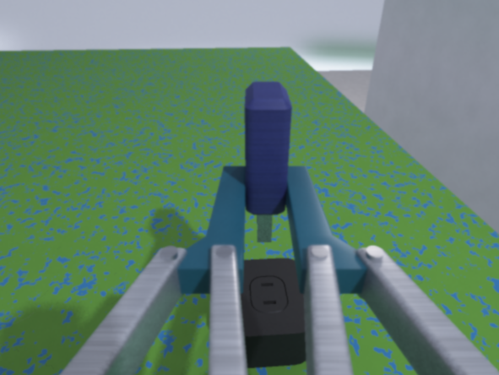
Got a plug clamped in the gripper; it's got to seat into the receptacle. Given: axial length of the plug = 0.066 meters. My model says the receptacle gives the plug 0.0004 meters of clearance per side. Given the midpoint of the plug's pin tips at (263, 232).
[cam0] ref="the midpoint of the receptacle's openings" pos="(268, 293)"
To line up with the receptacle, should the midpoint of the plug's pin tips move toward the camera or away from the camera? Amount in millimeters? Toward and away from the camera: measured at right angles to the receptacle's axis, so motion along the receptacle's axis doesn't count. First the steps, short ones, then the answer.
Leading end at (263, 232), receptacle at (268, 293)
Gap along the axis ≈ 53.4 mm
Pushed straight in, it lands at (261, 308)
Its miss has a component of 15.9 px toward the camera
Scale that way ≈ 1.48 px/mm
Offset = 15.9 / 1.48 = 10.7 mm
So: away, 10.7 mm
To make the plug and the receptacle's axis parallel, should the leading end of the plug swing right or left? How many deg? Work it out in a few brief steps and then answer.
Leading end at (263, 232)
50 mm back along its center line: (266, 130)
If it were straight, that would be at (266, 130)
The difference has a component of 0.0 px right
At about 2.61 px/mm, that's 0.0 / 2.61 = 0.0 mm
Its tail end leans asin(0.0 / 50) = 0° that way
So: 0 degrees
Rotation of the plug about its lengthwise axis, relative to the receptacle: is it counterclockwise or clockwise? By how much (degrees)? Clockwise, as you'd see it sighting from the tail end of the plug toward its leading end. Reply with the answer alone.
clockwise, 4 degrees
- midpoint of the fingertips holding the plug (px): (264, 175)
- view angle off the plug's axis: 50 degrees
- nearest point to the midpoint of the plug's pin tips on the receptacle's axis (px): (271, 218)
